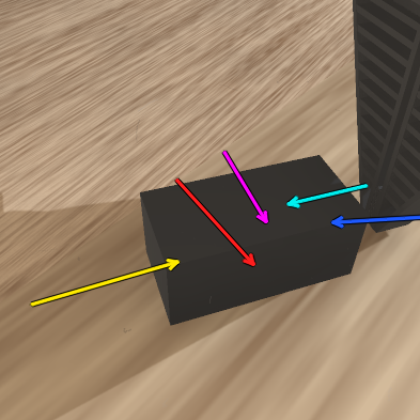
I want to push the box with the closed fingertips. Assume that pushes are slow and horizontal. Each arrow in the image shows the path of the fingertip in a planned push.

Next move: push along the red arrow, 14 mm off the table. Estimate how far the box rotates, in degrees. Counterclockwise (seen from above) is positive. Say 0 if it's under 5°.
32
